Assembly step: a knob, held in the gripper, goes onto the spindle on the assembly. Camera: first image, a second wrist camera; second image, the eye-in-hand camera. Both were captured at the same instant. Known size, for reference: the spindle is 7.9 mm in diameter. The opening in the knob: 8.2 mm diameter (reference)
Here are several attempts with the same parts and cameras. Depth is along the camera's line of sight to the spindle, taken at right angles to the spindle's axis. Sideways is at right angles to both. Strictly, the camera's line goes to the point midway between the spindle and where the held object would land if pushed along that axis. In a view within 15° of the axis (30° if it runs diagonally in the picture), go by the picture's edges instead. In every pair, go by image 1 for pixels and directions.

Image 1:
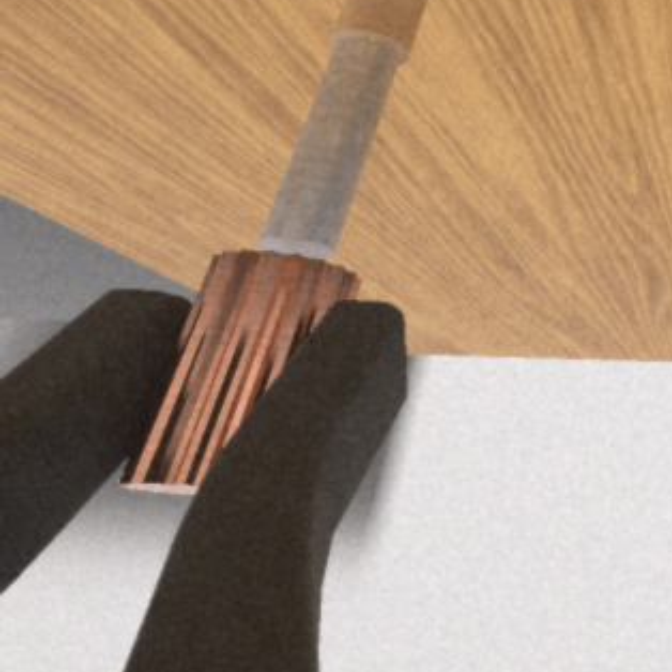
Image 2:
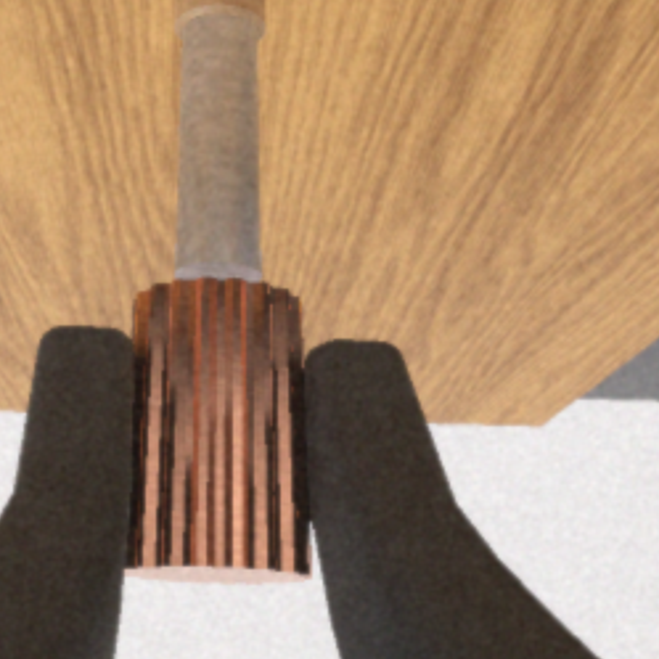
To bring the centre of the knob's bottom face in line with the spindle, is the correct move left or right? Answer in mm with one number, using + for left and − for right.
0.0

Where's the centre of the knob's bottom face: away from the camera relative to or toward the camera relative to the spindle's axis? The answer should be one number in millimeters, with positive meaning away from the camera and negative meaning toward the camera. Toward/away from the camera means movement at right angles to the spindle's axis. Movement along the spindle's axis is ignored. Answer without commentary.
0.0

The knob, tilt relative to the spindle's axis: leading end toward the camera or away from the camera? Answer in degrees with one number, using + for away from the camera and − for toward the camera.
0
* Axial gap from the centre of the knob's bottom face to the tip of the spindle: 2.4 mm

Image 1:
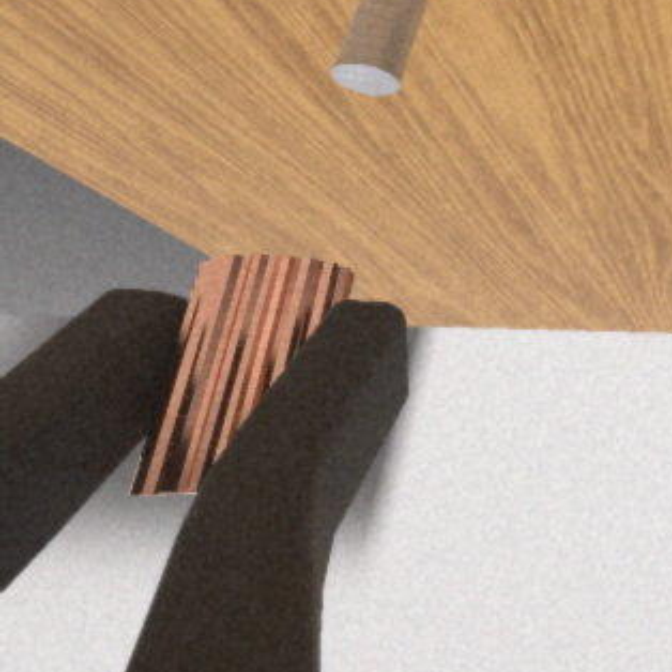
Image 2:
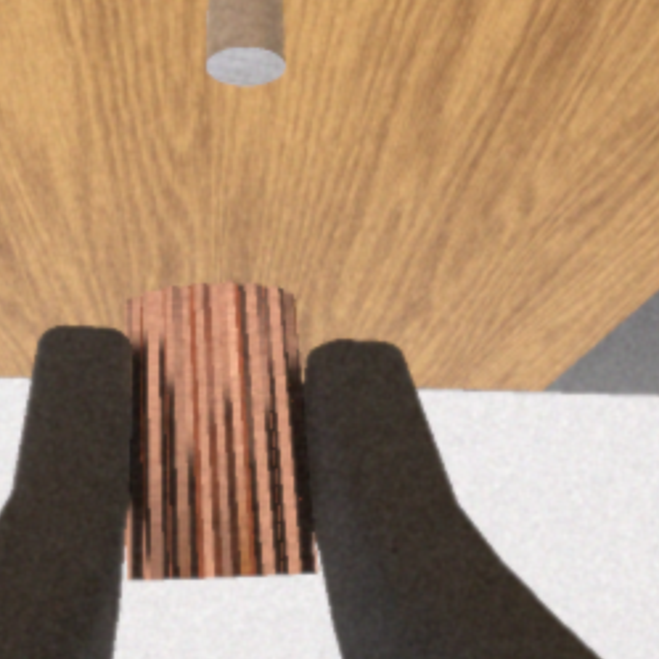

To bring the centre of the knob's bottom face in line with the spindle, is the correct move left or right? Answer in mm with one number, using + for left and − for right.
-1.6

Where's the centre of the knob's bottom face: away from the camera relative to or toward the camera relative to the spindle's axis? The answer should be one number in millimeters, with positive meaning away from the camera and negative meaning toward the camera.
3.5

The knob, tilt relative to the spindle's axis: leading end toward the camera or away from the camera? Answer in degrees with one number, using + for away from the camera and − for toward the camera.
-2
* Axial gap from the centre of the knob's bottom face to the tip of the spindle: 22.4 mm

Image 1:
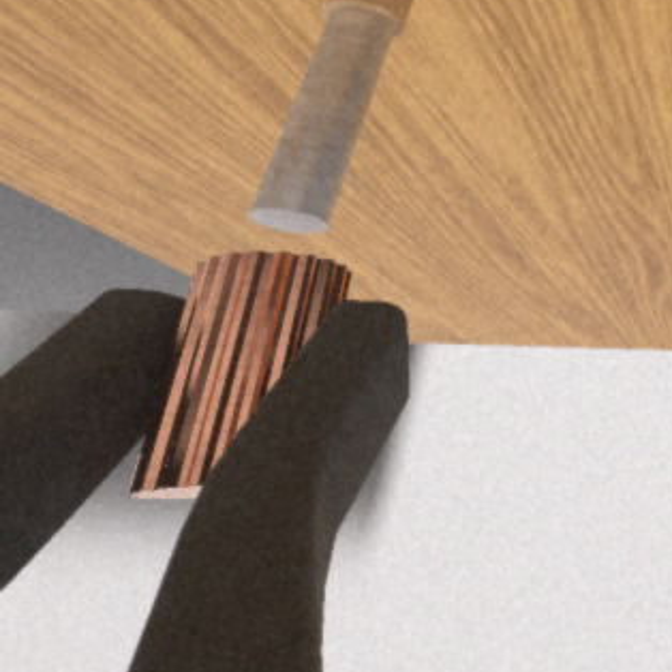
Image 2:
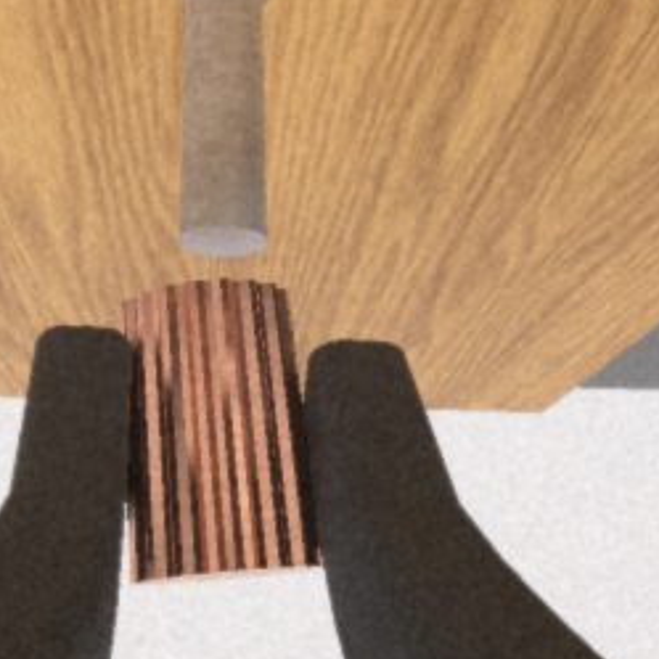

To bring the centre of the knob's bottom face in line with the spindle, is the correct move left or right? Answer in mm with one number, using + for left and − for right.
0.6

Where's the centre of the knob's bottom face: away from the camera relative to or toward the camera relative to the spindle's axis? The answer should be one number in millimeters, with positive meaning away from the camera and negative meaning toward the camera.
3.9
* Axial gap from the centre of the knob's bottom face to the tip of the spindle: 4.3 mm

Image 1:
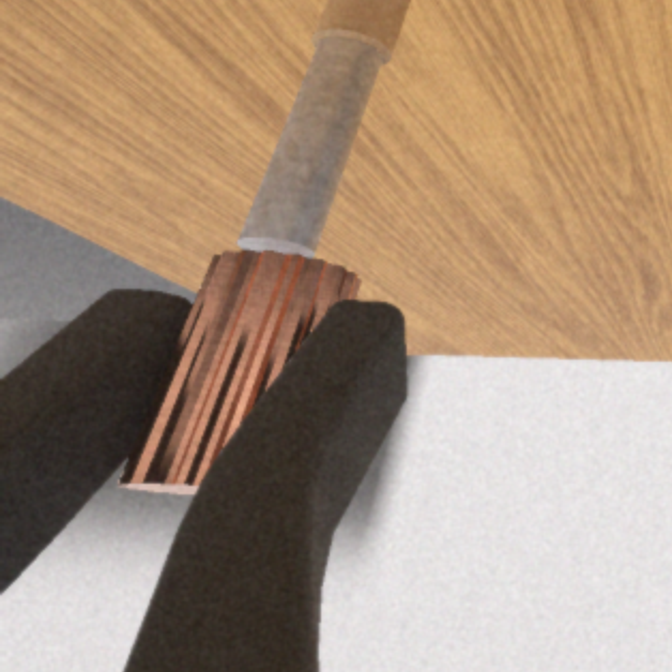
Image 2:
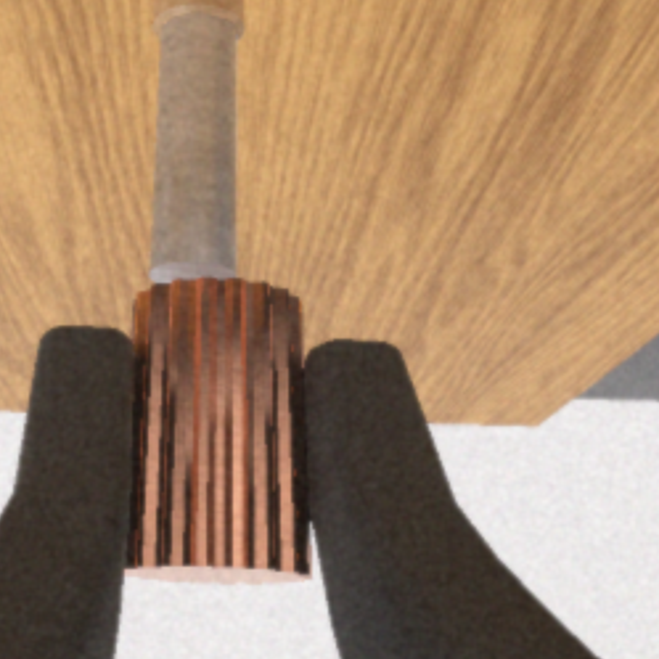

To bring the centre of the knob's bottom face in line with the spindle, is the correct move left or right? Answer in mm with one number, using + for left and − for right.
2.0

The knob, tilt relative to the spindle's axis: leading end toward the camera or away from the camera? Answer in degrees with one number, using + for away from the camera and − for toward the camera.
0
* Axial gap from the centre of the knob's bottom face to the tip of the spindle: 2.4 mm

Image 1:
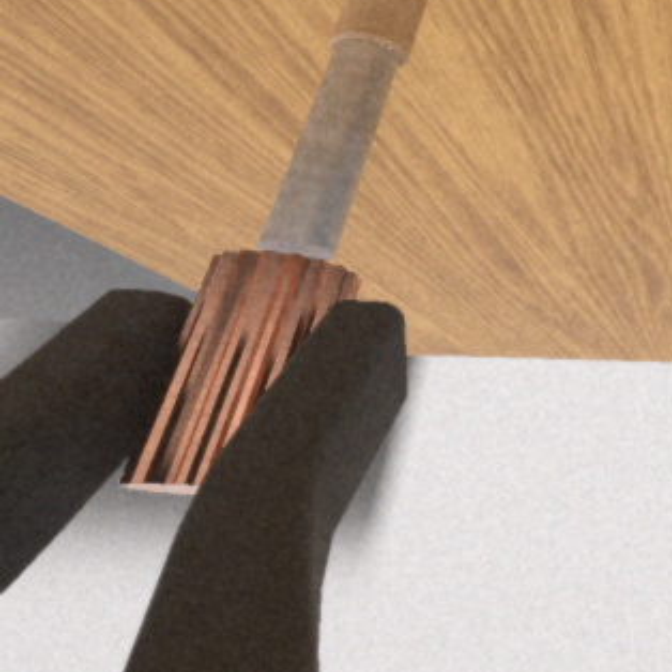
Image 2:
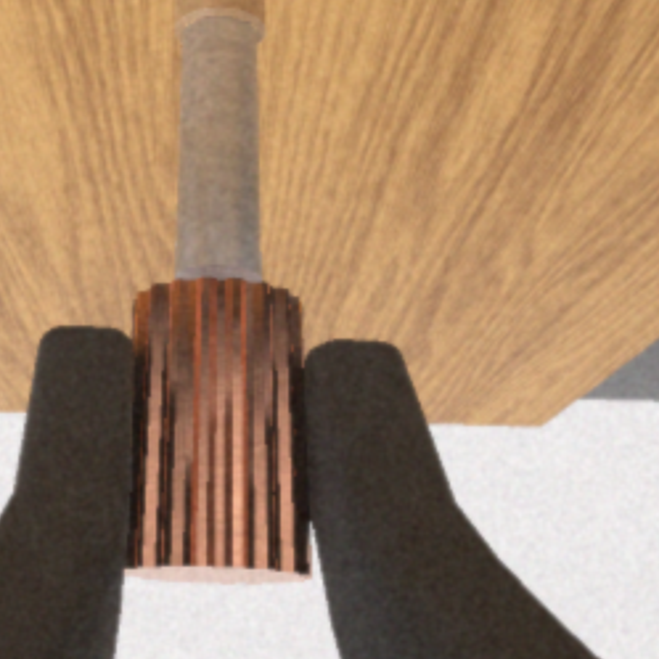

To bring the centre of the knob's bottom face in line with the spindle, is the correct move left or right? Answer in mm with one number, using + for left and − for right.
0.0

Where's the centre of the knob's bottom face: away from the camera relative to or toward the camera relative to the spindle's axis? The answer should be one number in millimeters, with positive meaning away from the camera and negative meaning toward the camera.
0.0

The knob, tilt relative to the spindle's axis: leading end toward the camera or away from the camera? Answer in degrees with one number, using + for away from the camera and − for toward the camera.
0
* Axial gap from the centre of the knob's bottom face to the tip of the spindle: 2.1 mm
